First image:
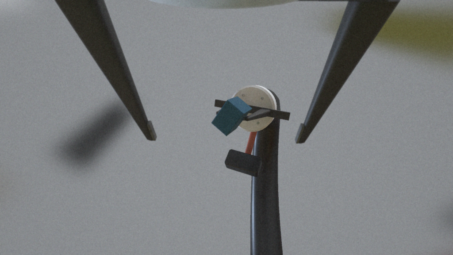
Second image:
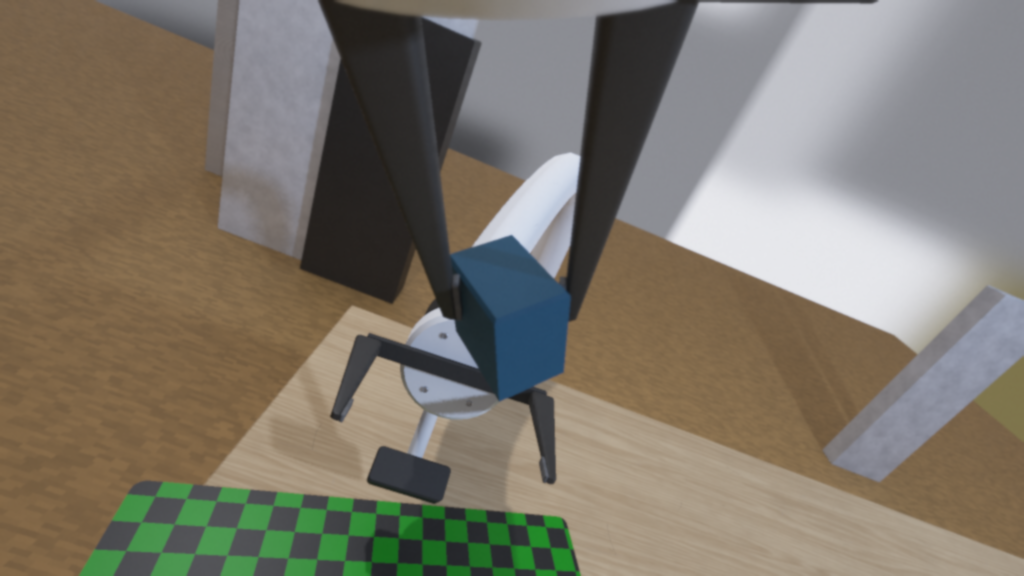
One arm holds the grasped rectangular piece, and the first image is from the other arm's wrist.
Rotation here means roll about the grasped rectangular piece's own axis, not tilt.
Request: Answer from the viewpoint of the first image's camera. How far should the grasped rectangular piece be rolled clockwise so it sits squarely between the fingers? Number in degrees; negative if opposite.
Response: -30
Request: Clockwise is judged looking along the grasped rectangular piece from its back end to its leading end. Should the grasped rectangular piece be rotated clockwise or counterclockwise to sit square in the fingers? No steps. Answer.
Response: clockwise
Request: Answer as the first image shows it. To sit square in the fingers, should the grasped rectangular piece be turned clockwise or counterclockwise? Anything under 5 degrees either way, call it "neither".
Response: counterclockwise
